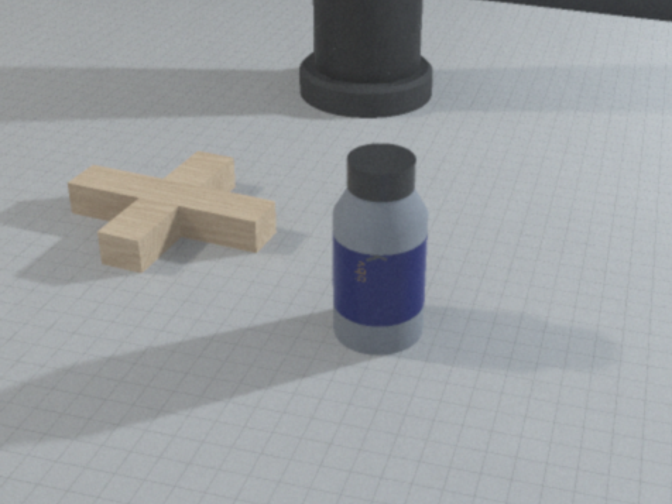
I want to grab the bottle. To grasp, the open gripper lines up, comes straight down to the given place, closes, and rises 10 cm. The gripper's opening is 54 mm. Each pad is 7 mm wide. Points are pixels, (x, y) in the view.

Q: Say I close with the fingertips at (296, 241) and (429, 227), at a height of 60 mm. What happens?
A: It slips out as the fingers close.
